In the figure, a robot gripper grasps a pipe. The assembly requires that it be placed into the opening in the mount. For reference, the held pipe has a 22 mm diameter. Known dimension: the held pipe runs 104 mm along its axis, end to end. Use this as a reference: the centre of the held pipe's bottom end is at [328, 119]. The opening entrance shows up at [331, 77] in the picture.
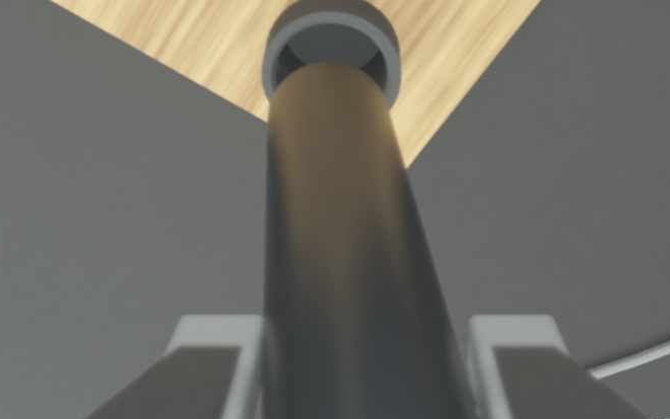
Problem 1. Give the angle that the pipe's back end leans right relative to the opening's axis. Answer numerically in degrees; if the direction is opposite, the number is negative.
+4

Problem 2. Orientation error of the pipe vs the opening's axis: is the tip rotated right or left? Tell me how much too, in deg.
left, 4°

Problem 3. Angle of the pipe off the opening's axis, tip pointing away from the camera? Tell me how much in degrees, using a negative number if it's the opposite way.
+7

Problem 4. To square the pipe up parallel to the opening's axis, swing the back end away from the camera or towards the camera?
away

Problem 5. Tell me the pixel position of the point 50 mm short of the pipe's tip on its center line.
[346, 253]

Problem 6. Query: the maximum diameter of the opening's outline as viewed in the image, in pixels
113 px

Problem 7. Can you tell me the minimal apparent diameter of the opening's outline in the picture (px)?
101 px

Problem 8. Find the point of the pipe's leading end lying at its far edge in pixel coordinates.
[325, 174]

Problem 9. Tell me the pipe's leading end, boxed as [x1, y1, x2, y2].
[267, 61, 388, 174]

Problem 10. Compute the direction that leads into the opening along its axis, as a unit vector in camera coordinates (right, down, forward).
[0.00, -0.50, 0.86]

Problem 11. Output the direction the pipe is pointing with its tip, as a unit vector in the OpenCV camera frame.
[-0.08, -0.40, 0.91]

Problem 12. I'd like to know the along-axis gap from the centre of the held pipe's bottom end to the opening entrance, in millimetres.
17.8 mm

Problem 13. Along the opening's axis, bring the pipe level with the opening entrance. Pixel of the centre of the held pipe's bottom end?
[331, 76]

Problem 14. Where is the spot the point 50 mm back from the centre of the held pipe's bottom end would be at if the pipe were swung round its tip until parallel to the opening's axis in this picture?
[317, 290]
